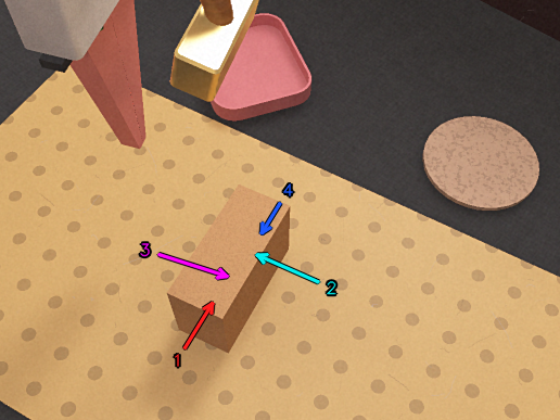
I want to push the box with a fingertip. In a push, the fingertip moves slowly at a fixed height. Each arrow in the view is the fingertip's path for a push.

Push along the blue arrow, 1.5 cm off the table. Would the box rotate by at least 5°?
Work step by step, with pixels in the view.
The push goes from (279, 203) to (261, 232).
In the view, it goes mostly down.
The center of mass is at (233, 268). Projected to the push's height, it's at (234, 278).
The push's line passes through the center of mass.
Pushing down, through the center of mass, slides it with almost no turn.
Answer: No.
